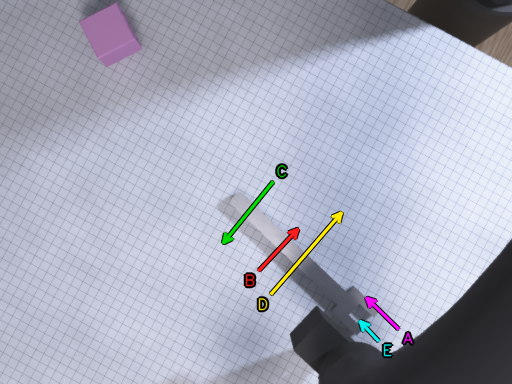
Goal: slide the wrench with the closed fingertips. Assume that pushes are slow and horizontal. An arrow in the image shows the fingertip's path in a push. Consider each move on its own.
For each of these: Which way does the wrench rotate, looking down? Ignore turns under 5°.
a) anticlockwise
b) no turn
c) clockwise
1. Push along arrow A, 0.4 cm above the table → b
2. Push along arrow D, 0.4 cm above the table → c
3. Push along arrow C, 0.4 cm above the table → a
